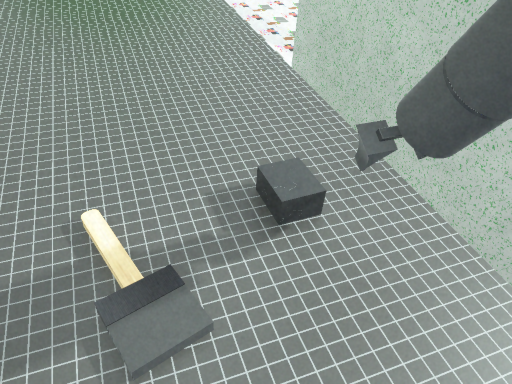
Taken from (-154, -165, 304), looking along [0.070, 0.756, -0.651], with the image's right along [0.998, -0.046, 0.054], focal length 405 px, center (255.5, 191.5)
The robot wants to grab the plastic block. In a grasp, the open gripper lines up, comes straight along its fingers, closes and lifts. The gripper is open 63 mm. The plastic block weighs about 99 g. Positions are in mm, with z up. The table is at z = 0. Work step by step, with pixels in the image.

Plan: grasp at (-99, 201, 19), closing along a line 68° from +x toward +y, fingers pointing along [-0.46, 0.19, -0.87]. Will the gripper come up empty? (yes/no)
Open fingertips: (267, 188) and (283, 157)
Their height above the table: 19 mm
Way in: a finger hits the plastic block at (283, 182).
Answer: yes
